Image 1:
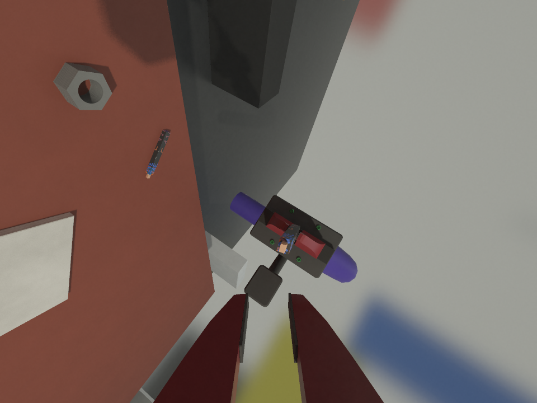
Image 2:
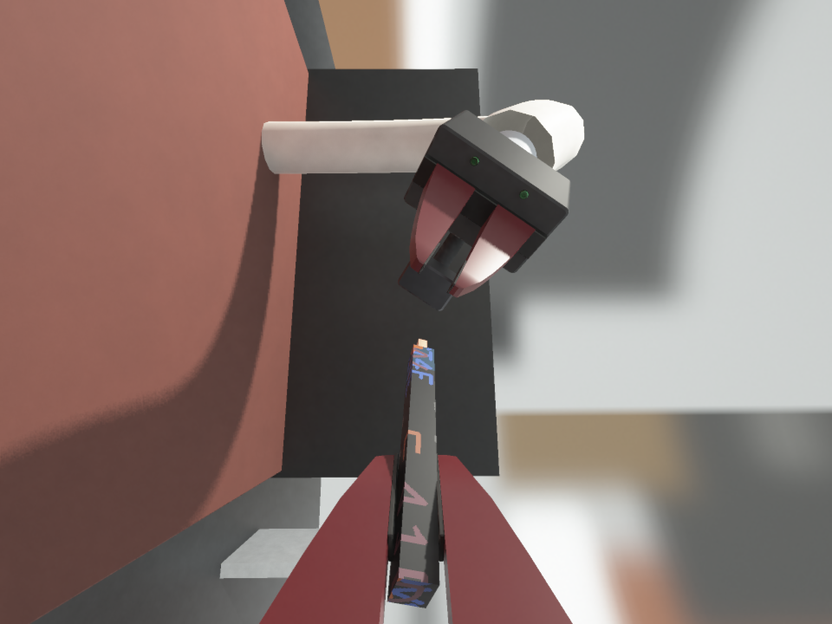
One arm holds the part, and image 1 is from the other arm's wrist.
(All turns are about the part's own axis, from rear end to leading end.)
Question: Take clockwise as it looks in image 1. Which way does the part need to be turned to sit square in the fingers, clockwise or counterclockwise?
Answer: Clockwise
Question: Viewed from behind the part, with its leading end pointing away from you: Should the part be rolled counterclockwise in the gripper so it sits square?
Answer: Yes
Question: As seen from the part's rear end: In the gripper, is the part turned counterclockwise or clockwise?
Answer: Clockwise
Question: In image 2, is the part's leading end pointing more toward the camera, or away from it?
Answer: Away
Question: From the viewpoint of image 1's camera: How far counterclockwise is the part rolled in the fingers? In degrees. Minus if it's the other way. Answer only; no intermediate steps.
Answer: +15
